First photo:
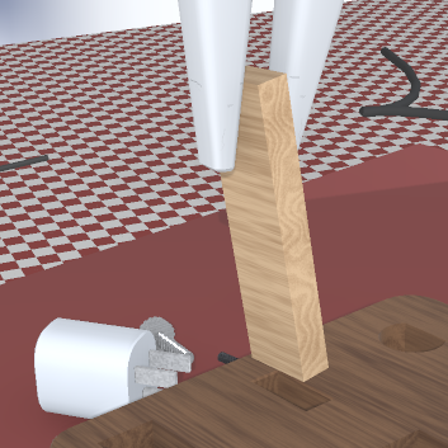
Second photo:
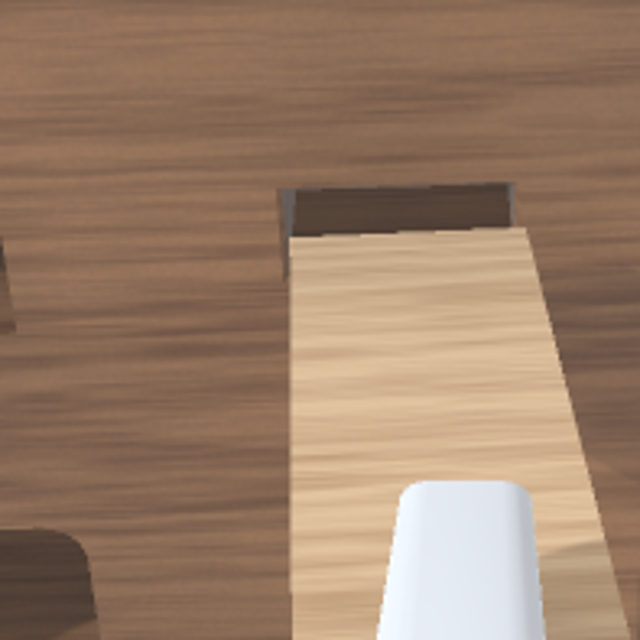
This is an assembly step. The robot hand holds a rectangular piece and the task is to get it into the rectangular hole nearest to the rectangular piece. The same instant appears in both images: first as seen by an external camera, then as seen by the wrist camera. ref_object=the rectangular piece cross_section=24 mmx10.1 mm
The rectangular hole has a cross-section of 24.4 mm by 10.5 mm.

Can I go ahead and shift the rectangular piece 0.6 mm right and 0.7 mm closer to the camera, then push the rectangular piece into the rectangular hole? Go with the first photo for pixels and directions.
Not yet. Tilt the rectangular piece's tail end 7° right and 3° farther from the camera, pivoting on its tip. Then make that move, and guide it straight in.
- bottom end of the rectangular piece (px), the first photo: (289, 362)
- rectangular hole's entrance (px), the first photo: (291, 389)
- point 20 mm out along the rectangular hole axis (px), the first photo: (291, 331)
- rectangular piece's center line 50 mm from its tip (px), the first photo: (266, 213)
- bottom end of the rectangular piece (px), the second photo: (409, 277)
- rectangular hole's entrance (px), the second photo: (400, 232)
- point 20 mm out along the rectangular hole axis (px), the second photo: (400, 336)
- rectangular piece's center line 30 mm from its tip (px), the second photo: (427, 416)
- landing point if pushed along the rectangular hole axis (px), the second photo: (409, 233)
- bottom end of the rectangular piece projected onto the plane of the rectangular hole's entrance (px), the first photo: (290, 388)
